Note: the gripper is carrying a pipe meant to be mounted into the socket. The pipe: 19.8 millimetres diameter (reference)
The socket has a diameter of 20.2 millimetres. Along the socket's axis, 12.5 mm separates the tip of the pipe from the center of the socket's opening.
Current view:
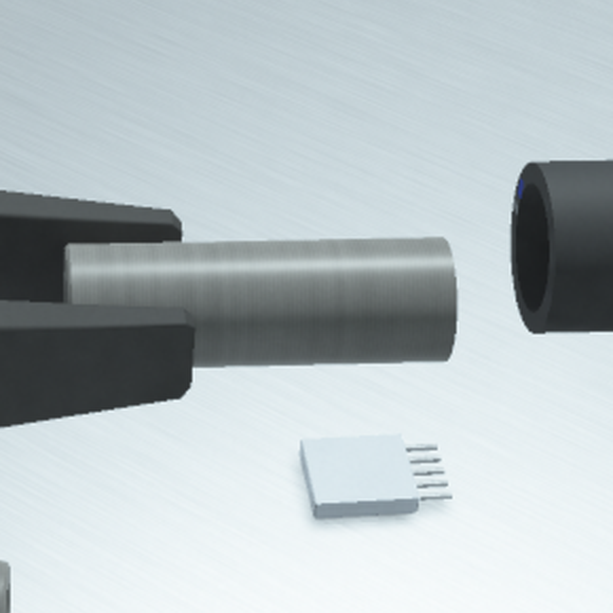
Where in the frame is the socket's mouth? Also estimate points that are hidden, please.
(531, 247)

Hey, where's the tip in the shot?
(443, 299)

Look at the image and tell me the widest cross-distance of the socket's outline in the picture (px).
129

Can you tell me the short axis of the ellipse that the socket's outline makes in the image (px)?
34

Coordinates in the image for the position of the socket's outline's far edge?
(515, 248)

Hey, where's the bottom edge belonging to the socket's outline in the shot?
(533, 312)

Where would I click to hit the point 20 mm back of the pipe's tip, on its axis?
(318, 302)

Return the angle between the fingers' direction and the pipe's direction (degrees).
0

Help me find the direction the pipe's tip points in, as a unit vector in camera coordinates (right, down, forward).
[1.00, -0.02, 0.06]

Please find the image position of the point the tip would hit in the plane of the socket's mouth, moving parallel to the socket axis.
(521, 297)

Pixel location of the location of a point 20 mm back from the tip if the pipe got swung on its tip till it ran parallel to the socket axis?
(318, 302)

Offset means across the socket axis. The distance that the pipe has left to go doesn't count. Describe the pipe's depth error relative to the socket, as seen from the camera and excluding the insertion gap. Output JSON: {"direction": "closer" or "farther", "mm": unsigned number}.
{"direction": "farther", "mm": 7.1}

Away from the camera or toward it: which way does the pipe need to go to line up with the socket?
toward

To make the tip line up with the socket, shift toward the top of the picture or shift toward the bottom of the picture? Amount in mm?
7.8 mm up

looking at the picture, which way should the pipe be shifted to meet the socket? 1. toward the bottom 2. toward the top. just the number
2
